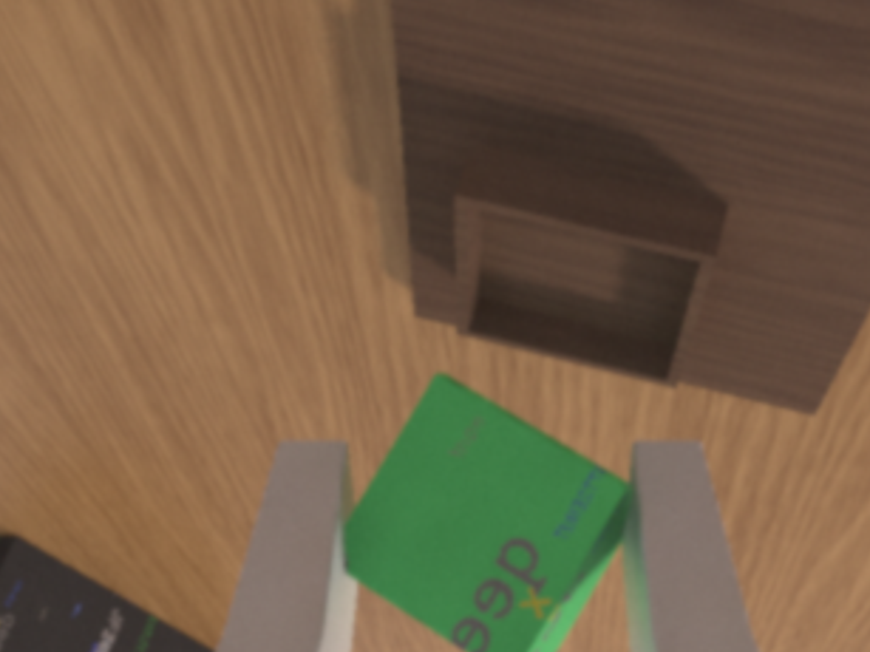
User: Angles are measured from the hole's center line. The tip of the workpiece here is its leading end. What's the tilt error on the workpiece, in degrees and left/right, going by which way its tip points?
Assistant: 14° right

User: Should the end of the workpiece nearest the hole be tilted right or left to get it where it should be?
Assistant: left

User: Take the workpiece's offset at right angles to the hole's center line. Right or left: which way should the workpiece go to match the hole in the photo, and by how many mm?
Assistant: Left, 2 mm

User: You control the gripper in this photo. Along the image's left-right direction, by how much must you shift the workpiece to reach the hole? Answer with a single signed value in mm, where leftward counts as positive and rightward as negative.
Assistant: +2 mm

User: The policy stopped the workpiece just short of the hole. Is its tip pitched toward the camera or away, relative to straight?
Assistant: Its tip is pitched toward the camera.

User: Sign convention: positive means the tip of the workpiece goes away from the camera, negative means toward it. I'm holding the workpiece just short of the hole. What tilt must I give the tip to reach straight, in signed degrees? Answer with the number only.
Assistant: 26

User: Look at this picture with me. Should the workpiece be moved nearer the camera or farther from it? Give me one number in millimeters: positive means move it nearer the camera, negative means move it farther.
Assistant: -14 mm

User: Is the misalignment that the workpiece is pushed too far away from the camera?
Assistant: No
